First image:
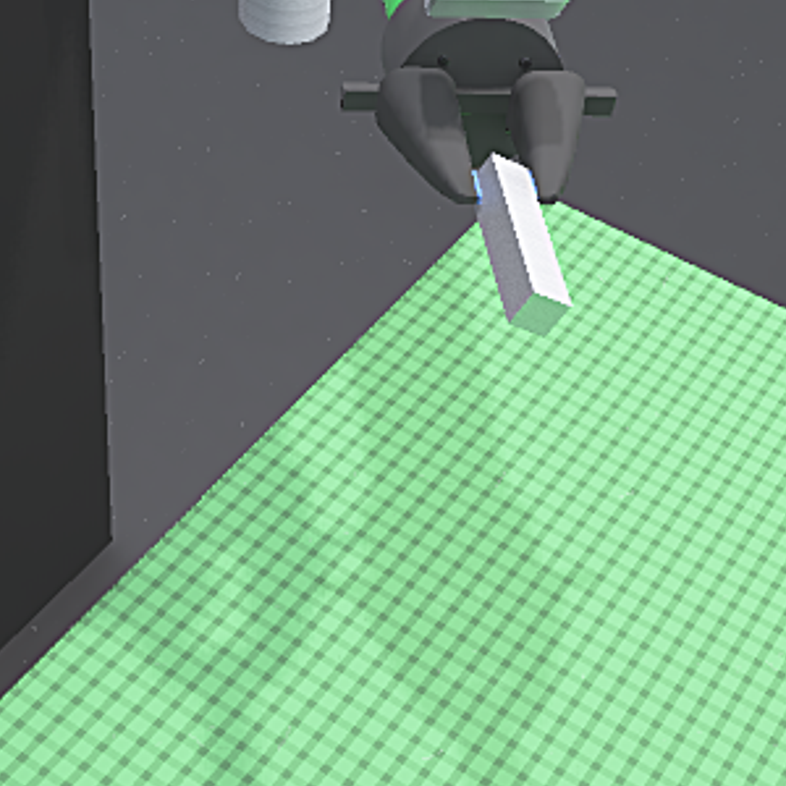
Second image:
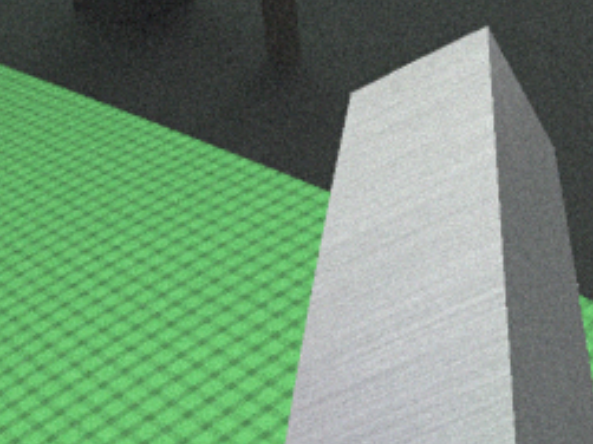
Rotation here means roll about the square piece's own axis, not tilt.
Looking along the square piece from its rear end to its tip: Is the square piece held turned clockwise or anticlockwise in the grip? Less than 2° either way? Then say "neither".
anticlockwise
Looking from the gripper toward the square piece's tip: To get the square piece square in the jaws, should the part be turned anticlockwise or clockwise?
clockwise
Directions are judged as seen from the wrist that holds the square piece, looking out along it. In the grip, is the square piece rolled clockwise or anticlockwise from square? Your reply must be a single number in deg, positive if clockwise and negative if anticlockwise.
-25
